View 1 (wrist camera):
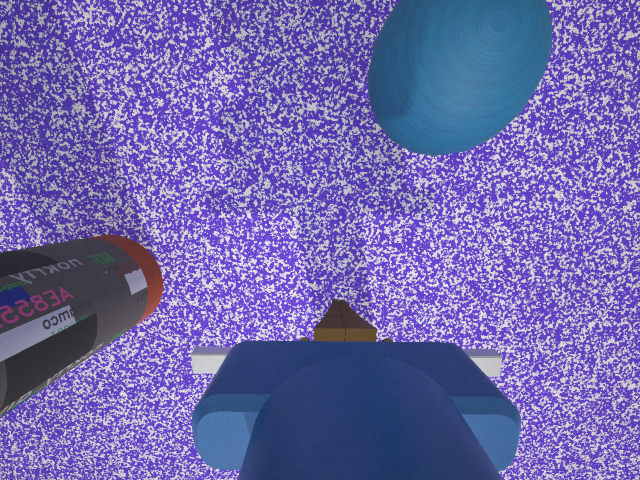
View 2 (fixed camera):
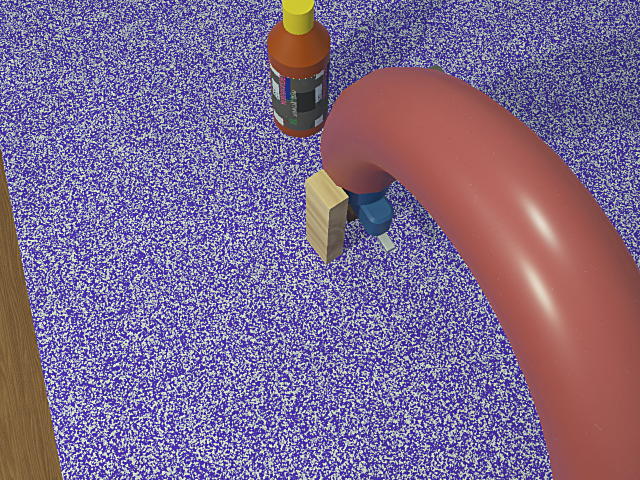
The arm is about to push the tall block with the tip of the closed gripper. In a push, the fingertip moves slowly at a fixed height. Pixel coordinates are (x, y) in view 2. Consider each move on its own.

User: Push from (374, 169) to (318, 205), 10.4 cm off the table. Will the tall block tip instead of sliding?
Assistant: Yes

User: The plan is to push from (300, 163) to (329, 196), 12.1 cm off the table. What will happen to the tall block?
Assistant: It starts to tip over.
